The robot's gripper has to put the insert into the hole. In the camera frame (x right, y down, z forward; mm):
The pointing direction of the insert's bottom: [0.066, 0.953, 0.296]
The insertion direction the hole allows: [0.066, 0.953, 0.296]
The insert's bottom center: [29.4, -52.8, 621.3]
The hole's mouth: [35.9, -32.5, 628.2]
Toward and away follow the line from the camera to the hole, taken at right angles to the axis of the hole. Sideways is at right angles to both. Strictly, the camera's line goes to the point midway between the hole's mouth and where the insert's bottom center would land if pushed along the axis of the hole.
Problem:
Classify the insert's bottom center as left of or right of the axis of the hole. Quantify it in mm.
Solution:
left, 5 mm

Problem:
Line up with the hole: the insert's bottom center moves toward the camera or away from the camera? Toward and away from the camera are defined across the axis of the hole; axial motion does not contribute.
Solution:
away

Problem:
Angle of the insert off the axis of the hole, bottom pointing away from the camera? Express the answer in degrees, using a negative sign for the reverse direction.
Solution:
0
